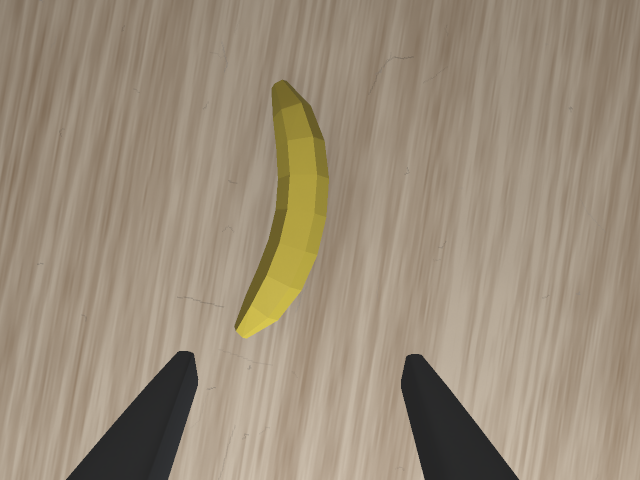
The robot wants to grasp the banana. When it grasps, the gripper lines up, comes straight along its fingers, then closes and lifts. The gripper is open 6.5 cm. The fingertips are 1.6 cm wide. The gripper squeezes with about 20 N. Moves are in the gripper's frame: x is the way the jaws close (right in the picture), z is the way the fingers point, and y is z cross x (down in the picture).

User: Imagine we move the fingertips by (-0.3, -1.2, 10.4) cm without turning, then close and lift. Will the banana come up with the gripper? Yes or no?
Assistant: Yes

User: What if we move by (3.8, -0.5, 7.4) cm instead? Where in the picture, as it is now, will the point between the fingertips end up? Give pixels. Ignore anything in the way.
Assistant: (383, 240)

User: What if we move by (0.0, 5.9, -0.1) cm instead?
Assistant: (298, 476)

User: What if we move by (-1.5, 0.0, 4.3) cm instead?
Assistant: (267, 286)

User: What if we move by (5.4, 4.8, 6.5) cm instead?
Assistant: (403, 336)
